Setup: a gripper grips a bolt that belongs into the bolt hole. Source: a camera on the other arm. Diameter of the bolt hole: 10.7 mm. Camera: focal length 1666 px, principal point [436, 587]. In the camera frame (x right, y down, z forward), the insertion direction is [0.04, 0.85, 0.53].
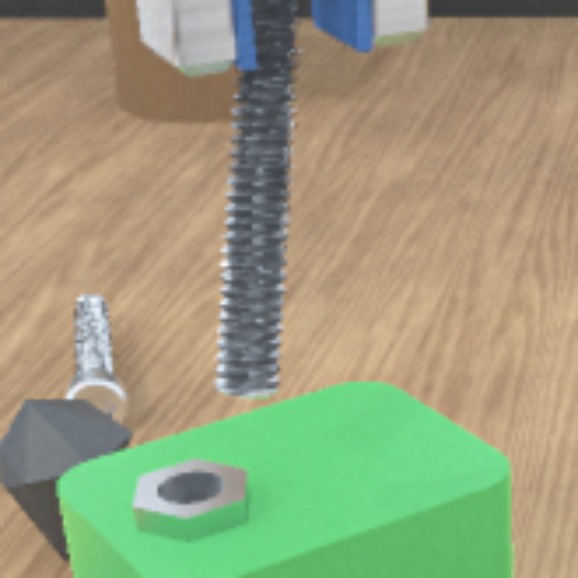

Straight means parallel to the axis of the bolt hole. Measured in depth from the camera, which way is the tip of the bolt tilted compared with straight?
Toward the camera
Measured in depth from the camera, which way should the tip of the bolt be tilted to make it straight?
Away from the camera
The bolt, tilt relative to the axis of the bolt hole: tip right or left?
Left
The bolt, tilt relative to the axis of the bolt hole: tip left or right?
Left
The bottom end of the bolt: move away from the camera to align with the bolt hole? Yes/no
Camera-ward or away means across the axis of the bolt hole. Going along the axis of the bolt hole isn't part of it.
Yes
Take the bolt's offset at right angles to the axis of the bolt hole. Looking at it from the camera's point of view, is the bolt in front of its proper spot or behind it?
front
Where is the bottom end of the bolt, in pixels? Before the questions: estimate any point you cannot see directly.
[246, 390]
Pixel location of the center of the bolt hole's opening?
[191, 487]
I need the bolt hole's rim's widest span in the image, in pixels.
68 px
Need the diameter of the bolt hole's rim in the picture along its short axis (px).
31 px
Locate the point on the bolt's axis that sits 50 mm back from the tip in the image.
[268, 46]
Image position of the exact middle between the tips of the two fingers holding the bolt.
[286, 47]
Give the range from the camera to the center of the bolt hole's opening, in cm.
26.6 cm
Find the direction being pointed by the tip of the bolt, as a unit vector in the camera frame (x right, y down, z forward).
[-0.10, 0.94, 0.33]
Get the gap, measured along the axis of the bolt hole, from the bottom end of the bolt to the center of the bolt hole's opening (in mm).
16.5 mm
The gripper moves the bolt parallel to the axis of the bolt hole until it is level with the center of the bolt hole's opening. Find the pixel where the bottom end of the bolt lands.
[257, 486]
